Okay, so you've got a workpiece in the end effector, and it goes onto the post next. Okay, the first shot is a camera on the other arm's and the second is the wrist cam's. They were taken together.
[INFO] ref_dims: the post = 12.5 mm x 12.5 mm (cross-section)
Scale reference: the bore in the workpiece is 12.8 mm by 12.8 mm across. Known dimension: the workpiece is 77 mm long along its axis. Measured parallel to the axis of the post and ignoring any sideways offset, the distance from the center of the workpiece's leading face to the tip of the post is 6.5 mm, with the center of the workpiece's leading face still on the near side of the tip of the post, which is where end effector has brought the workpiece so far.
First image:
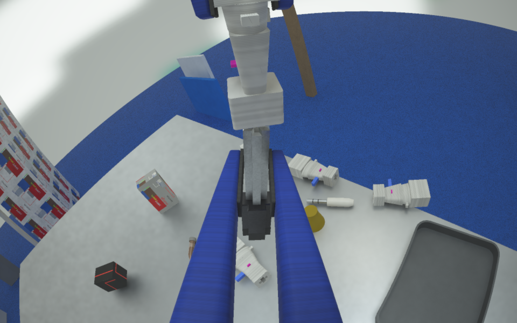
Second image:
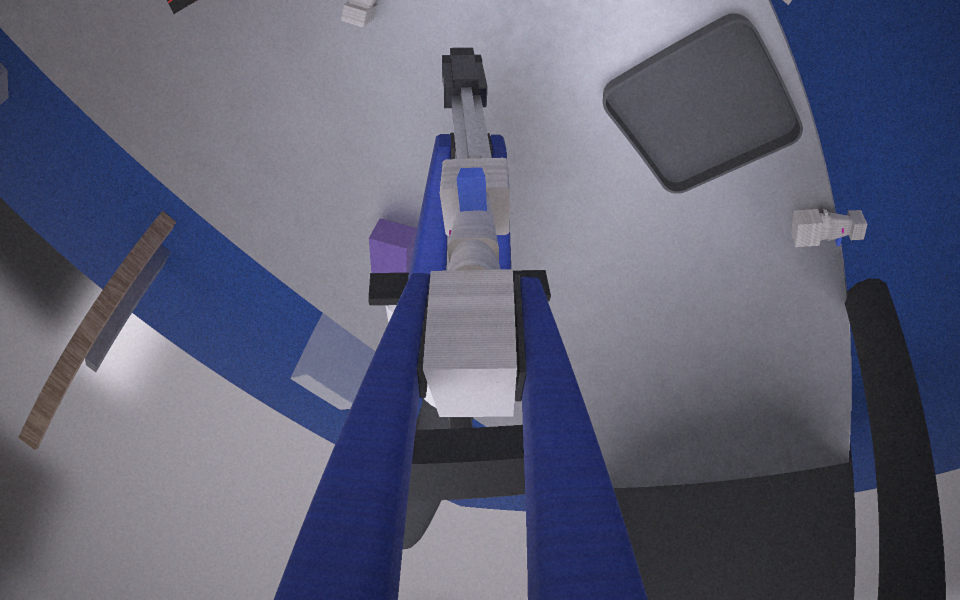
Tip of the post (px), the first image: [256, 125]
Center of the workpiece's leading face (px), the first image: [256, 114]
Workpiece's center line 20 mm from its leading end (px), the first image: [251, 73]
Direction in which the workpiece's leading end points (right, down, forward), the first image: [0.09, 0.73, 0.67]
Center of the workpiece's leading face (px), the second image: [476, 182]
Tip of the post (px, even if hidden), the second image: [474, 170]
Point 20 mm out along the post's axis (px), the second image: [479, 209]
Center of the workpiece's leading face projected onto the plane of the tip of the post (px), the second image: [474, 170]
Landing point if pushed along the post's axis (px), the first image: [256, 125]
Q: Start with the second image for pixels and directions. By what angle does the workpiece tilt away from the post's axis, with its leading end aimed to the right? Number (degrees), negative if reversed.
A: 5
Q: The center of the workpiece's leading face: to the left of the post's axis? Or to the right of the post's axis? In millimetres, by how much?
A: 0 mm
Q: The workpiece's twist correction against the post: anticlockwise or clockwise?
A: The twist correction is clockwise.
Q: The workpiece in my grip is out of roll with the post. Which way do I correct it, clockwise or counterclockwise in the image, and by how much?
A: Clockwise, by 4°.
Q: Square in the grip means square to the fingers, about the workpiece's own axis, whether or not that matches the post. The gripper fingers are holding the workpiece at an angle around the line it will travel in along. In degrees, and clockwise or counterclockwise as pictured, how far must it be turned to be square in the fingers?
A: 4 degrees, clockwise
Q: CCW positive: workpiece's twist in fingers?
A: +4°
